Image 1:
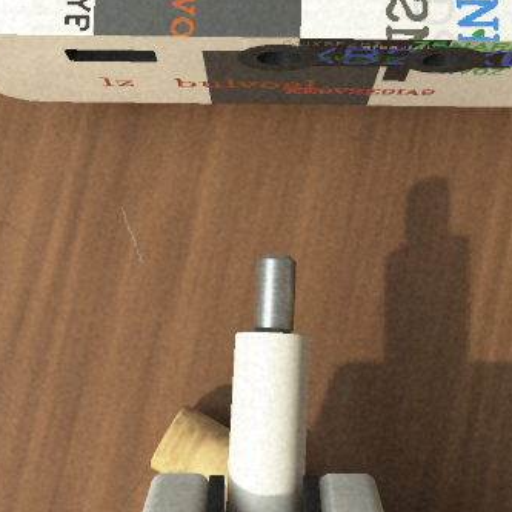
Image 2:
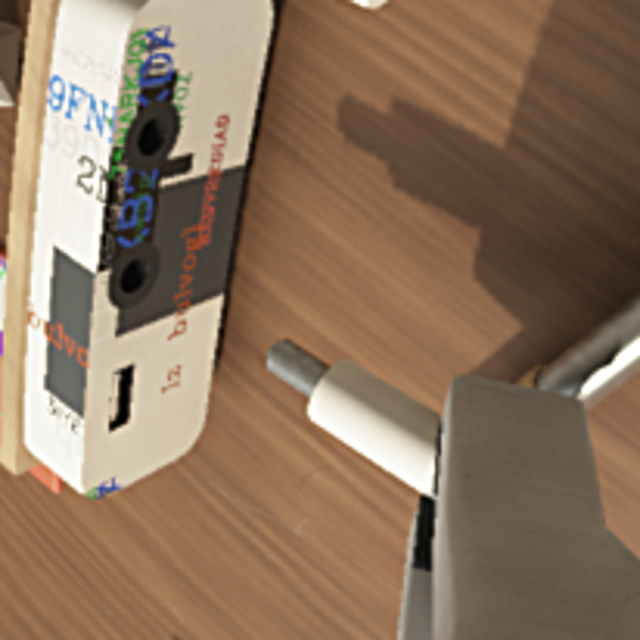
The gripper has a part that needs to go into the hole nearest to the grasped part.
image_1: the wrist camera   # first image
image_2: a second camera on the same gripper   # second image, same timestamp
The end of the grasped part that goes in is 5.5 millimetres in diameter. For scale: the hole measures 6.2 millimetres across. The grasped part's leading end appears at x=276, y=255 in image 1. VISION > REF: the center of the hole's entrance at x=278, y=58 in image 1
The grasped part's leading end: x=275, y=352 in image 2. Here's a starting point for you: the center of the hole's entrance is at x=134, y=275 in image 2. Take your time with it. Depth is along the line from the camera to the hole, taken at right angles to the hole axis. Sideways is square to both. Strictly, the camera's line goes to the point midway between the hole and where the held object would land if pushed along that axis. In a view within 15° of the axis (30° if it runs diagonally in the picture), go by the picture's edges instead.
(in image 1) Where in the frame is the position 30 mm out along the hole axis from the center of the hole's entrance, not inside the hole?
x=277, y=269
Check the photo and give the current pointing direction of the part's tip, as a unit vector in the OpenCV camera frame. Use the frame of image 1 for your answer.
[0.04, -0.98, 0.20]
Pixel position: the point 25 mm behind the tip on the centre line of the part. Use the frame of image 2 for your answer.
x=411, y=440
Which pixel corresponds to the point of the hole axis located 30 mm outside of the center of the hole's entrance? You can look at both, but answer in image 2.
x=275, y=364
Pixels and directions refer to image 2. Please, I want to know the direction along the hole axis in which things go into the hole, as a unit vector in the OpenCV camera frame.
[-0.85, -0.36, 0.38]
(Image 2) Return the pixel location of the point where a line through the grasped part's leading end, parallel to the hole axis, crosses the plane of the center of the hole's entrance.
x=145, y=271
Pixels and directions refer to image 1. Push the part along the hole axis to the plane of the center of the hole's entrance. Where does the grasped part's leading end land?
x=278, y=64
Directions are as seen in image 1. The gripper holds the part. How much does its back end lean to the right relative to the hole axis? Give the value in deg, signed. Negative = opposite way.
-2
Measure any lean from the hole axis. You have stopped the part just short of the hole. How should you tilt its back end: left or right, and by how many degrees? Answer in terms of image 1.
Right, 2°
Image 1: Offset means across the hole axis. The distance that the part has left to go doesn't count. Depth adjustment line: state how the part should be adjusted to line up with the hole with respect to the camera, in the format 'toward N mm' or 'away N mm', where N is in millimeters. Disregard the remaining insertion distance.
toward 2.6 mm
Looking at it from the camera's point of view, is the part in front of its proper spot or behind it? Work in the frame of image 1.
behind
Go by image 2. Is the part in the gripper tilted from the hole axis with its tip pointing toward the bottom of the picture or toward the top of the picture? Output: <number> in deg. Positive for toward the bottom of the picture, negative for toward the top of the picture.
-2
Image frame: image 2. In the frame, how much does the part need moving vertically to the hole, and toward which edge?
1.6 mm, toward the bottom edge
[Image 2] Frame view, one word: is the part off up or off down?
up
